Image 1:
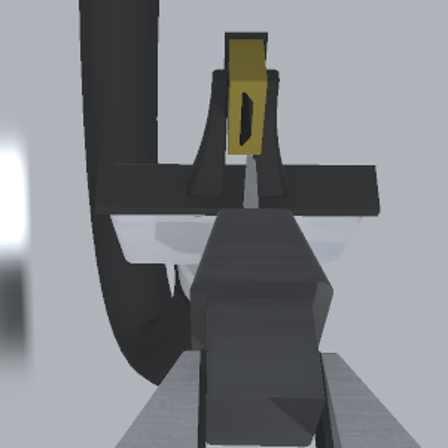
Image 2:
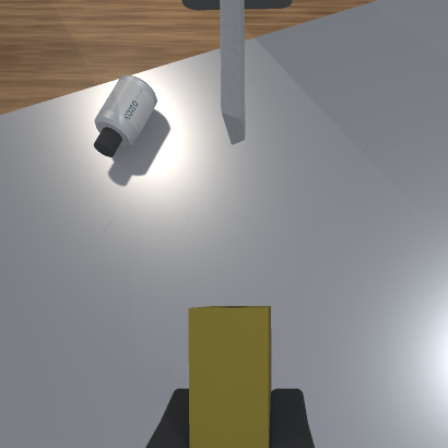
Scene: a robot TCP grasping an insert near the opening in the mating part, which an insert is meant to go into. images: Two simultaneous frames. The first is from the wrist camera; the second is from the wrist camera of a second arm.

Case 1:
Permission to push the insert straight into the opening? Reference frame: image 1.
Yes. It's lined up and straight, so push it straight in.
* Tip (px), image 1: [249, 177]
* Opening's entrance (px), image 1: [246, 120]
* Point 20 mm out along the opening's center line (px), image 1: [248, 161]
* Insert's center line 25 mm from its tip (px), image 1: [252, 242]
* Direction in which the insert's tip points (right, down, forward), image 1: [0.03, -0.77, 0.64]
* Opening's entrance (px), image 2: [235, 306]
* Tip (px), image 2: [234, 130]
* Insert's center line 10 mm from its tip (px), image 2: [234, 65]
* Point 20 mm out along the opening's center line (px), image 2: [234, 179]
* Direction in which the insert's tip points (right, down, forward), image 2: [0.01, 1.00, 0.04]
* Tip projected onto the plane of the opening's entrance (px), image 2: [235, 306]
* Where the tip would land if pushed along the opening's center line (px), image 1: [246, 118]
